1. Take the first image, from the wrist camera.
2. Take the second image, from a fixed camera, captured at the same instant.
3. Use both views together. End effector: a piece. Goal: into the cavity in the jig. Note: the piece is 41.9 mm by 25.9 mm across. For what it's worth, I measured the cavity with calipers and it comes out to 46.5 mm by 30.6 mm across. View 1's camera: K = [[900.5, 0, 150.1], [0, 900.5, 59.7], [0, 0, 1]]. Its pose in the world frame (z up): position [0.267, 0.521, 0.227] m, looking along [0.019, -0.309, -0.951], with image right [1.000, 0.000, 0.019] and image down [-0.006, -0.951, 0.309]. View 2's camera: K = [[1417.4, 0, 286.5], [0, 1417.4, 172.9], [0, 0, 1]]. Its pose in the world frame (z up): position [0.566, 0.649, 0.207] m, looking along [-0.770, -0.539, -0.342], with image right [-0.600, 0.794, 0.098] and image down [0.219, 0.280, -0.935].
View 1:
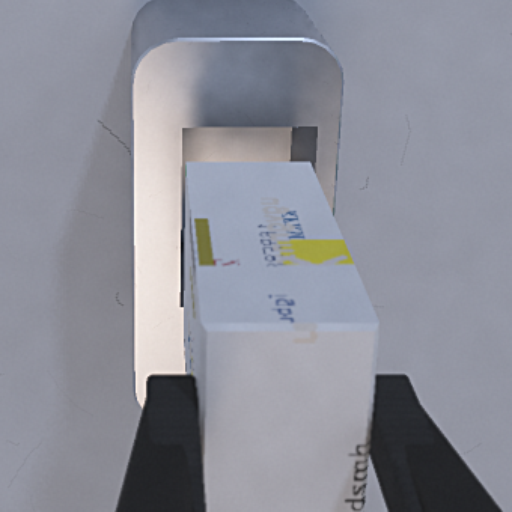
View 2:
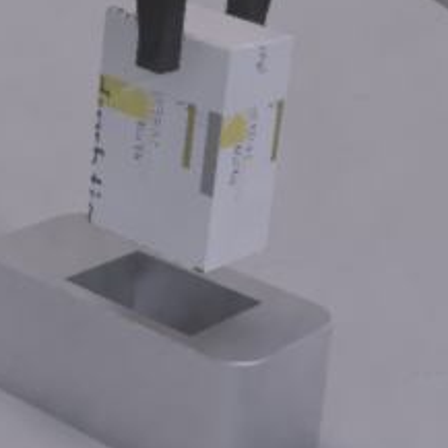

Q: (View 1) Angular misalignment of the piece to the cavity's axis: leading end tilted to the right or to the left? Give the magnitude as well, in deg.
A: right, 1 degree
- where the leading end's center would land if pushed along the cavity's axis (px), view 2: x=171, y=289
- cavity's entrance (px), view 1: x=246, y=220
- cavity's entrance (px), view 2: x=162, y=290
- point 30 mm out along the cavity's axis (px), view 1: x=264, y=291
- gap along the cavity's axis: 15.7 mm
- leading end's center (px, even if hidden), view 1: x=244, y=250
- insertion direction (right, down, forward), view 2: [-0.10, 0.93, 0.34]
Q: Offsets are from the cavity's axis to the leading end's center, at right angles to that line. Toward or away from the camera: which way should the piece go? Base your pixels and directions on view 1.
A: Away from the camera
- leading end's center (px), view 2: x=175, y=237
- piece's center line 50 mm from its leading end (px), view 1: x=275, y=400
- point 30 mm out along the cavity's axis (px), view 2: x=170, y=189
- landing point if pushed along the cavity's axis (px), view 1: x=236, y=216
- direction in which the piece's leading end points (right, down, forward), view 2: [-0.13, 0.93, 0.34]
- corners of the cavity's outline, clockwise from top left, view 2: x=62, y=279, x=138, y=250, x=263, y=302, x=190, y=336
